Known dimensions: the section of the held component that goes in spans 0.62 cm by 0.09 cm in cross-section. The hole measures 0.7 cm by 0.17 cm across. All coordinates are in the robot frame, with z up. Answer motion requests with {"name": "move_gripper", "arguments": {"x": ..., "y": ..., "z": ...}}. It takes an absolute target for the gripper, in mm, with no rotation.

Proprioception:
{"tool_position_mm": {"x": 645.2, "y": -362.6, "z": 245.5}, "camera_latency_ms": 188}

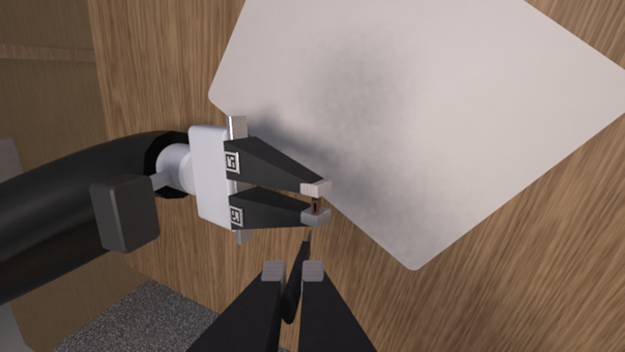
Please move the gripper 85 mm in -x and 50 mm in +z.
{"name": "move_gripper", "arguments": {"x": 560.2, "y": -362.6, "z": 295.5}}
